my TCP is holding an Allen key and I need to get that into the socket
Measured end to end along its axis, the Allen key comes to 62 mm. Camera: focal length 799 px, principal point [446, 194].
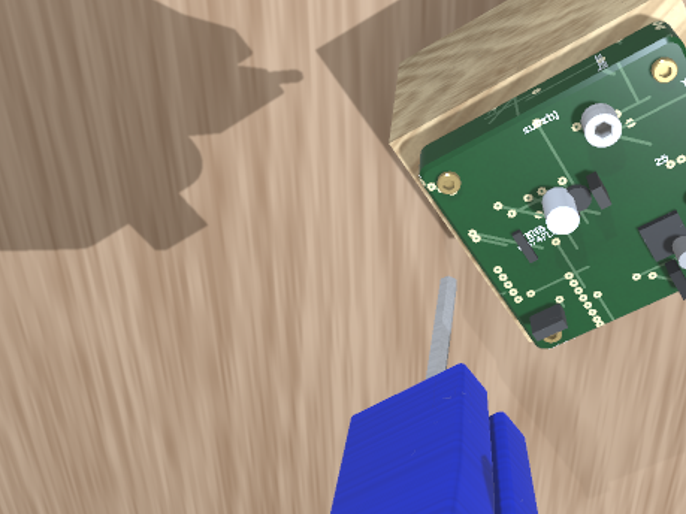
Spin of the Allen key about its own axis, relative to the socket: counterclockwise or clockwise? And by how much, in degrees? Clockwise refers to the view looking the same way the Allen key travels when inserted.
counterclockwise, 1.6°

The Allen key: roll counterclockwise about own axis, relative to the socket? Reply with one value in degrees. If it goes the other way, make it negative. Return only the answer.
1.6

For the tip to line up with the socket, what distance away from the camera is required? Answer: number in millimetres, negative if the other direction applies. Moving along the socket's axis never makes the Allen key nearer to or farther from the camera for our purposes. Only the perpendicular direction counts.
-13.6

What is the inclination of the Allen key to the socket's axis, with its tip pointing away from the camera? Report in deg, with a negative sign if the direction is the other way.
-5.4

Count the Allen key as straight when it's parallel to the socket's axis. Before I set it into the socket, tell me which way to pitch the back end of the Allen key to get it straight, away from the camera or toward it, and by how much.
Toward the camera by 5.4°

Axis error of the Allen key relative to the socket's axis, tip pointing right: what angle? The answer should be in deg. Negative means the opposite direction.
7.0

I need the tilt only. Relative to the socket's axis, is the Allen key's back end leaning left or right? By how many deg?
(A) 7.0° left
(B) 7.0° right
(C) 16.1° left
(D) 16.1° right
A
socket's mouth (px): [603, 130]
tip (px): [448, 281]
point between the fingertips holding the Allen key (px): [438, 428]
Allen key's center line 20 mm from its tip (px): [437, 363]
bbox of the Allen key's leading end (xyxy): [440, 275, 456, 288]
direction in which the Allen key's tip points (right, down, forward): [0.09, -0.59, 0.80]
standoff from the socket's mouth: 22.3 mm
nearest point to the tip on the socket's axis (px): [626, 186]
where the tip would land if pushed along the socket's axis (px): [447, 218]
